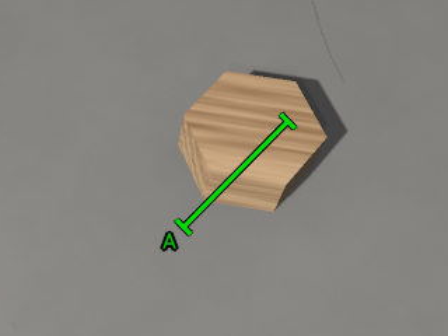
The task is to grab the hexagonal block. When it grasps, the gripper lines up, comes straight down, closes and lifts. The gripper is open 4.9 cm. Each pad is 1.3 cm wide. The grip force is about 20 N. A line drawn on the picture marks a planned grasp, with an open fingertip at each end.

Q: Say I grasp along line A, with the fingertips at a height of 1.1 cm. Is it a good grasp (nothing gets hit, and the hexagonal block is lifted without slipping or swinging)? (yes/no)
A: no
